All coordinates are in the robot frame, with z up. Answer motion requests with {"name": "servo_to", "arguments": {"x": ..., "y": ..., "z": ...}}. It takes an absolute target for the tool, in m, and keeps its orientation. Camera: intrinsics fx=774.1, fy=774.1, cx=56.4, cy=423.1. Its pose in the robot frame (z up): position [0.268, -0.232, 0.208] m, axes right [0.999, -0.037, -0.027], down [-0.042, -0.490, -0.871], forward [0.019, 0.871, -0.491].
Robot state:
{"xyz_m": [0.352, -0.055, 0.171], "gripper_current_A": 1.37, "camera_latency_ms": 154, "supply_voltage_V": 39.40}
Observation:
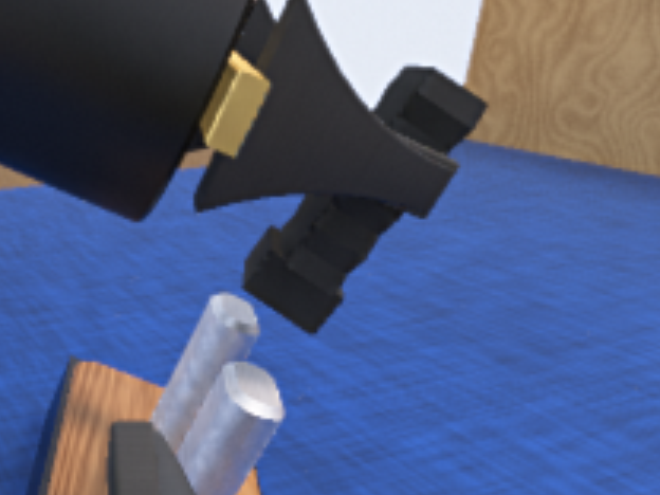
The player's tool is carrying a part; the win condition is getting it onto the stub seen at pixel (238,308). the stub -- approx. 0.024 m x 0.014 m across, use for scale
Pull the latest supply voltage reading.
39.40 V

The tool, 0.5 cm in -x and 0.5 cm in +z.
{"name": "servo_to", "arguments": {"x": 0.347, "y": -0.055, "z": 0.176}}
